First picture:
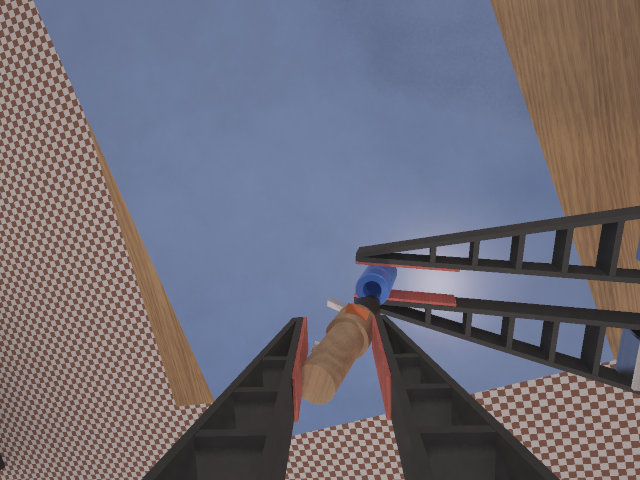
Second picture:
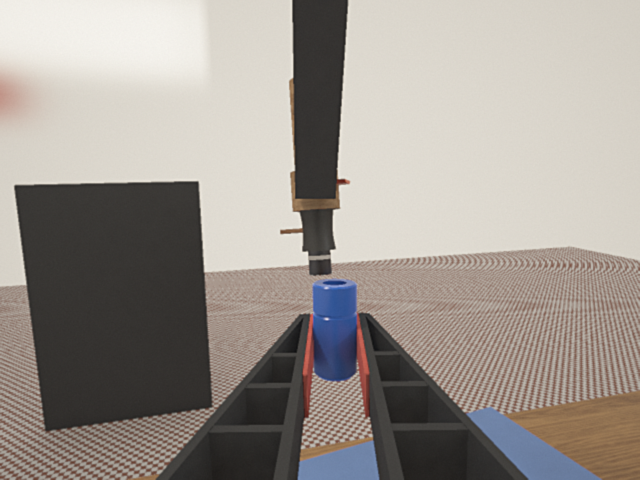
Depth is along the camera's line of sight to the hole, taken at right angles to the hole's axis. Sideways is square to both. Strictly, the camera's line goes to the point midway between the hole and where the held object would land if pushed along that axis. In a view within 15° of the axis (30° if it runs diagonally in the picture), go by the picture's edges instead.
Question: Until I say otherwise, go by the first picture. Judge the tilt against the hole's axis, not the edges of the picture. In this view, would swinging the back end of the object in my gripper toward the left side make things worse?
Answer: Yes

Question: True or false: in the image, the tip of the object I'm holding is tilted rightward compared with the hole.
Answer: True

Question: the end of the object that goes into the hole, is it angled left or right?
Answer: right

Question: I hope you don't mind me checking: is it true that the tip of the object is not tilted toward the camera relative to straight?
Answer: No

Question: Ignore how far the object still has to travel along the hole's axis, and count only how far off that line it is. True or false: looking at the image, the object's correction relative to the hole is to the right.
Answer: False

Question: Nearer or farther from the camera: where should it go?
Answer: nearer

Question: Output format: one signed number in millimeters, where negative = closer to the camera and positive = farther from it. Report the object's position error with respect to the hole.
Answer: 3.1

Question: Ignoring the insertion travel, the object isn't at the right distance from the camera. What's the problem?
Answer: It's too far from the camera.
